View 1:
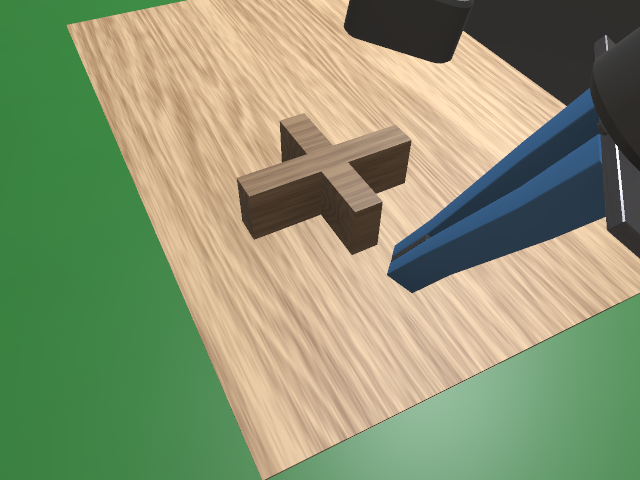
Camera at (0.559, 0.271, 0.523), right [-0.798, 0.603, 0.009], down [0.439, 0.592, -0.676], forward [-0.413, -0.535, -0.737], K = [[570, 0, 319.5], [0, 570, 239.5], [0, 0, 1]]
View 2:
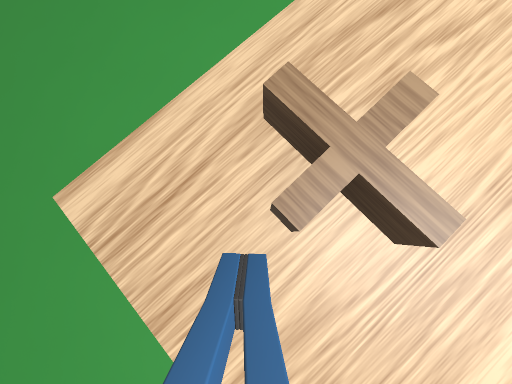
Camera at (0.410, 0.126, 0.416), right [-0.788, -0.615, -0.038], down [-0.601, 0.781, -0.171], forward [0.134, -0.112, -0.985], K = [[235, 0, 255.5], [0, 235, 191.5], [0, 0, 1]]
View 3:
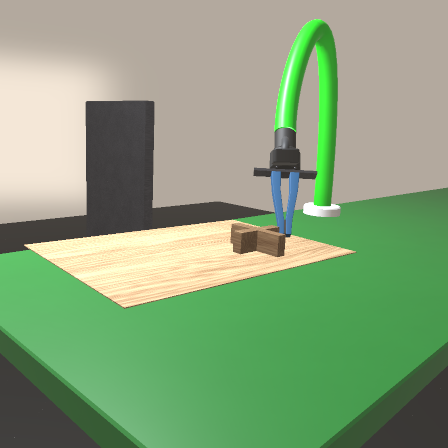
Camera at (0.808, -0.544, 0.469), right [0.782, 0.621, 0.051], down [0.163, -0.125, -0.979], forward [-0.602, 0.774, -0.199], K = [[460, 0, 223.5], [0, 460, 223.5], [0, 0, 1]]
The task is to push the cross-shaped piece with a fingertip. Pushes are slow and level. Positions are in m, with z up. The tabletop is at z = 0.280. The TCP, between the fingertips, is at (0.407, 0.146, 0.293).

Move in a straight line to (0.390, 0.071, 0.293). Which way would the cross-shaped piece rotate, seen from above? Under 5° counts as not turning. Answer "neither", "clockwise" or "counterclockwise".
counterclockwise

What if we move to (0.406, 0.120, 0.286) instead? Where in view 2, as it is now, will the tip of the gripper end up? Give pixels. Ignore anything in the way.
(276, 228)

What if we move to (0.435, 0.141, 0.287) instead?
(211, 225)
